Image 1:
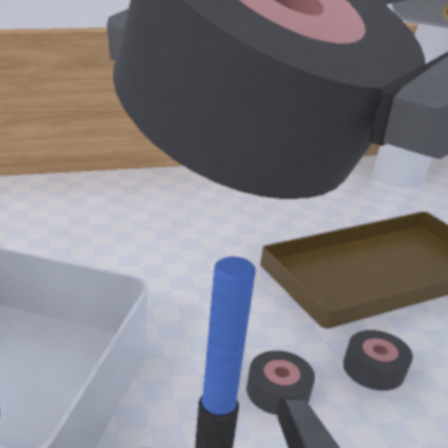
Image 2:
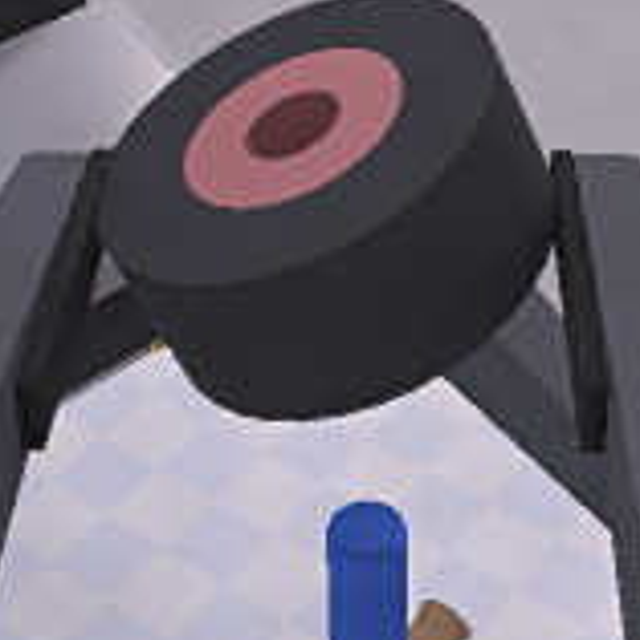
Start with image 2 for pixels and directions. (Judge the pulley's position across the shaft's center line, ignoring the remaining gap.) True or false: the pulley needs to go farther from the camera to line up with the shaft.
False

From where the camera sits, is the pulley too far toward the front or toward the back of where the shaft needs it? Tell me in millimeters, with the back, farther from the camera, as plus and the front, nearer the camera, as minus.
+5 mm

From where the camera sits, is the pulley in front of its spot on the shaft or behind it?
behind

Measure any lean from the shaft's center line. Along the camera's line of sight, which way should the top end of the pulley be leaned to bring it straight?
Away from the camera

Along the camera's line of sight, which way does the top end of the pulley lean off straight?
Toward the camera

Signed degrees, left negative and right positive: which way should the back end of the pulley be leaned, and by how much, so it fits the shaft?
+21.7°

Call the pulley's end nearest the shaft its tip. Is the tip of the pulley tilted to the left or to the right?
The tip is tilted to the right.

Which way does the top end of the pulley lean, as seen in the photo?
Left
